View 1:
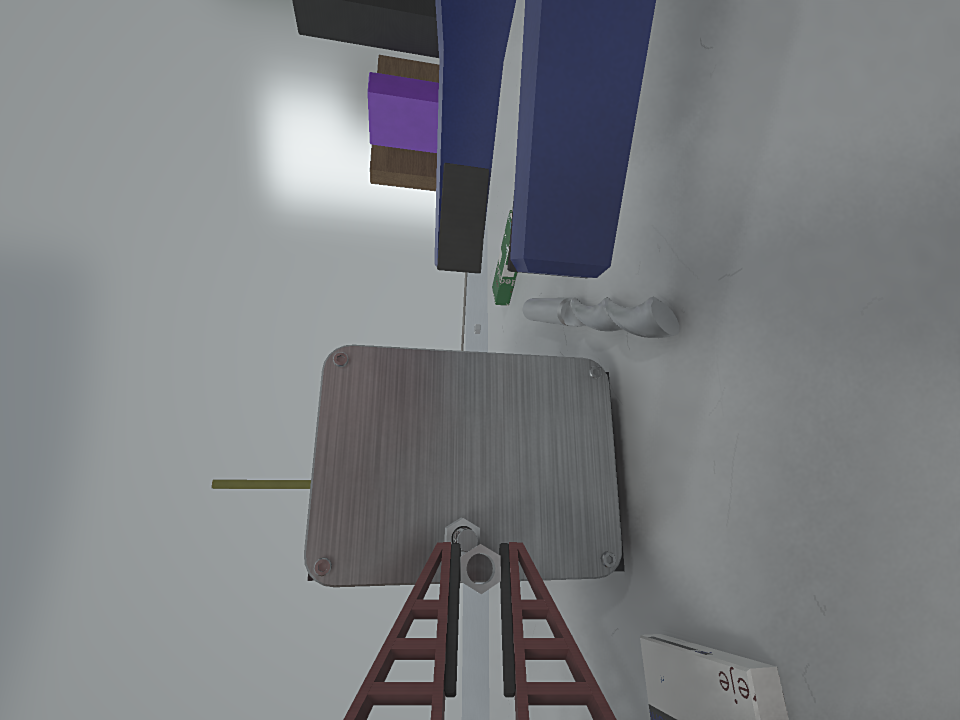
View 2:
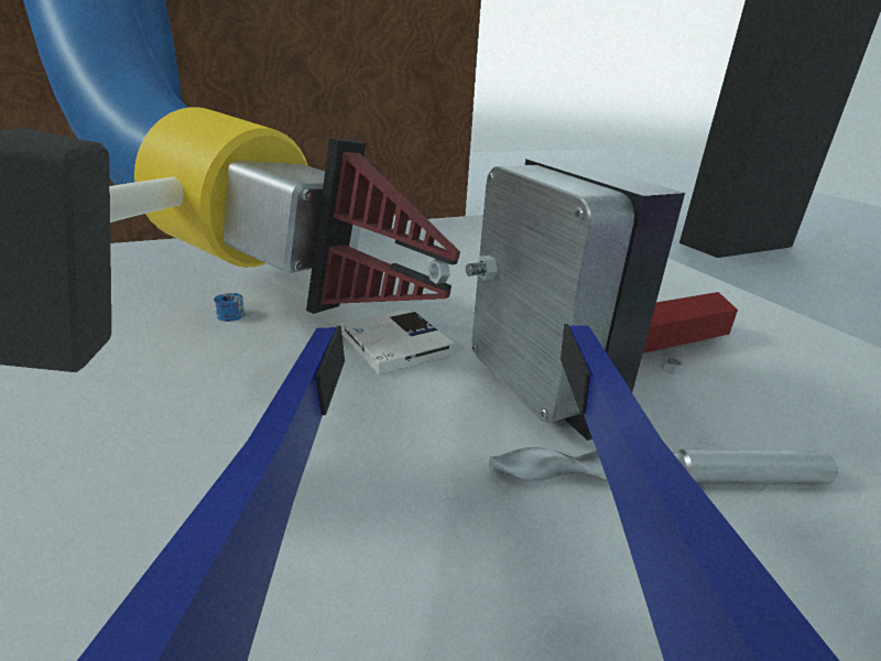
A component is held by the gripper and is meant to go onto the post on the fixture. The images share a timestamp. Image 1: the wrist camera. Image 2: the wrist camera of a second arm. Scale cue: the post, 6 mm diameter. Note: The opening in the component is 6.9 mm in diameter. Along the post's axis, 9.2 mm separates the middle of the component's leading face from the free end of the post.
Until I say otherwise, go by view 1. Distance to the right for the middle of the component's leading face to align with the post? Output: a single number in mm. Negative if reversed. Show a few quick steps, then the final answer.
Leading end at (479, 568), post at (467, 540)
Gap along the axis ≈ 9.2 mm
Pushed straight on, it lands at (472, 563)
Its miss has a component of 5.2 px to the right
Scale that way ≈ 3.65 px/mm
Offset = 5.2 / 3.65 = 1.4 mm
=> -1.4
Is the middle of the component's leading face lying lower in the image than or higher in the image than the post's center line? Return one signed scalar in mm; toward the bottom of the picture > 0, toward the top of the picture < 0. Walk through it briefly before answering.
Leading end at (479, 568), post at (467, 540)
Gap along the axis ≈ 9.2 mm
Pushed straight on, it lands at (472, 563)
Its miss has a component of 23.2 px toward the bottom of the picture
Scale that way ≈ 3.98 px/mm
Offset = 23.2 / 3.98 = 5.8 mm
=> 5.8
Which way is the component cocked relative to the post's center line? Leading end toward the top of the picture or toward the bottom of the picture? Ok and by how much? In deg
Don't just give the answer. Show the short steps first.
Leading end at (479, 568)
10 mm back along its center line: (482, 568)
If it were straight, that would be at (487, 574)
The difference has a component of 6.1 px toward the top of the picture
At about 4.71 px/mm, that's 6.1 / 4.71 = 1.3 mm
Its back end leans asin(1.3 / 10) = 7° that way, so its leading end points toward the bottom of the picture
=> down, 7 degrees
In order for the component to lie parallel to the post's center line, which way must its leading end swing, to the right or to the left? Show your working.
Leading end at (479, 568)
10 mm back along its center line: (482, 568)
If it were straight, that would be at (487, 574)
The difference has a component of 4.0 px to the left
At about 4.25 px/mm, that's 4.0 / 4.25 = 0.9 mm
Its back end leans asin(0.9 / 10) = 5° that way, so its leading end points to the right
=> left
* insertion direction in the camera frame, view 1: [-0.19, 0.28, 0.94]
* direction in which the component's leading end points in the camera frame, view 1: [-0.09, 0.40, 0.91]
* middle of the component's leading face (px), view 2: (443, 270)
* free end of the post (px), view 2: (468, 270)
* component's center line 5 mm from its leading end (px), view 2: (434, 271)
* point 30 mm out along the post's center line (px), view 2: (406, 277)
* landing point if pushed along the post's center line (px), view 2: (461, 268)
